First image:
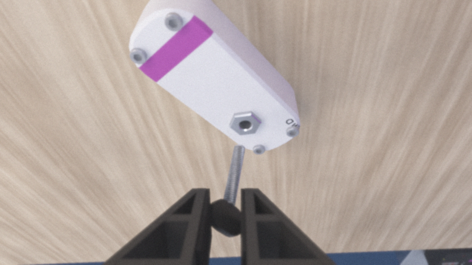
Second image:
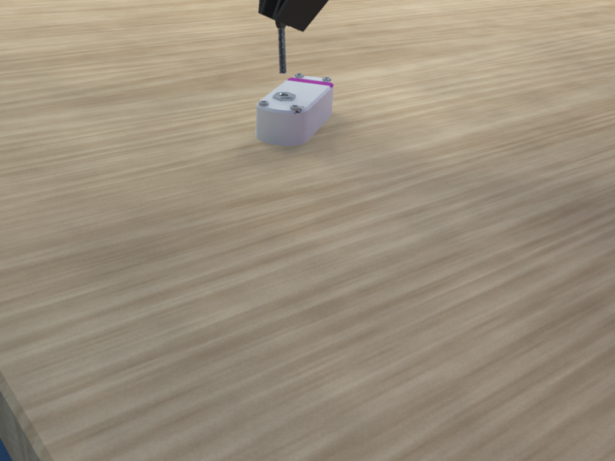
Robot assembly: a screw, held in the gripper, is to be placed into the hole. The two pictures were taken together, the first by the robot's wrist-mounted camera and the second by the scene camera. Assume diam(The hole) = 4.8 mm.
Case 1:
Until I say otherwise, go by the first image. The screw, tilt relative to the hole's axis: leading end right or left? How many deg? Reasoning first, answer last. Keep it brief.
Leading end at [239, 147]
30 mm back along its center line: [223, 229]
If it were straight, that would be at [240, 230]
The difference has a component of 16.2 px left
At about 3.61 px/mm, that's 16.2 / 3.61 = 4.5 mm
Its tail end leans asin(4.5 / 30) = 9° that way, so its leading end points right
So: Right, 9 degrees
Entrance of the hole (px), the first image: [245, 125]
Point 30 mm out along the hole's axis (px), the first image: [246, 197]
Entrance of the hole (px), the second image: [284, 94]
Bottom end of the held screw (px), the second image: [283, 73]
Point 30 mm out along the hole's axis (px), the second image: [286, 35]
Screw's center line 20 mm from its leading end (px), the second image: [281, 32]
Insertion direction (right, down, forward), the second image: [-0.05, 0.89, 0.46]
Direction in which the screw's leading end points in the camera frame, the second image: [0.03, 0.94, 0.34]
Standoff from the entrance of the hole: 10.6 mm
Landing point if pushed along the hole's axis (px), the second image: [282, 93]
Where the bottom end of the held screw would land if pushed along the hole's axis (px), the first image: [239, 125]
